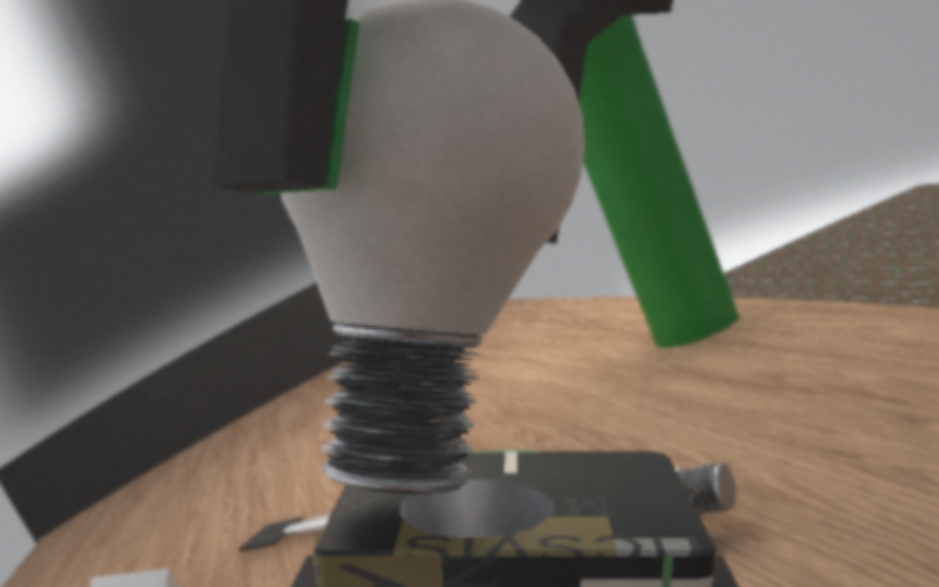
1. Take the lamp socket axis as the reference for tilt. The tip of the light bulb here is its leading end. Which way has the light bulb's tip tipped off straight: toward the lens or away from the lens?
Toward the lens, by 9°.

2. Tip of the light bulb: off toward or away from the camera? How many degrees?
Toward, 9°

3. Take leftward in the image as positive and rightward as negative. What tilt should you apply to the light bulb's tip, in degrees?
-7°

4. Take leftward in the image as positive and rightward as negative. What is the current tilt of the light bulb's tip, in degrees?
7°

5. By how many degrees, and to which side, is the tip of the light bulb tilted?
7° to the left

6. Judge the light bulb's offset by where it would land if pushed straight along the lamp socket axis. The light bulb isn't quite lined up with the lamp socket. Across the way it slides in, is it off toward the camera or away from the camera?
toward

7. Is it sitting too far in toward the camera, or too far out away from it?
Too far in toward the camera

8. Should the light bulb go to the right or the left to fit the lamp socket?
It should go to the right.

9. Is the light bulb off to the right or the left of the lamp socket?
It's off to the left.

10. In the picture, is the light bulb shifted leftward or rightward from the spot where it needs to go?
It's shifted leftward.
